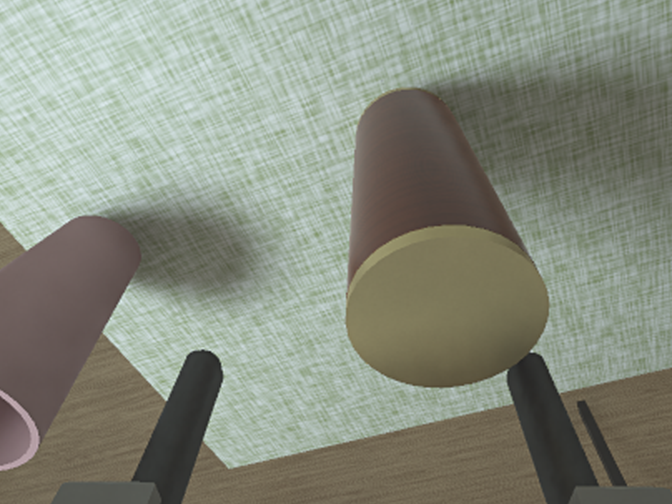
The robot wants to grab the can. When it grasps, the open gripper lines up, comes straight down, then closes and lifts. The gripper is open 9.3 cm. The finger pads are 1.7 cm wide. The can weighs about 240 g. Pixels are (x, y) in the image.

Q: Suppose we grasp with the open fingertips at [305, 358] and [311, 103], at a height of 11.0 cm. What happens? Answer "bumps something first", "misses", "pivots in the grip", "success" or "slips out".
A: misses
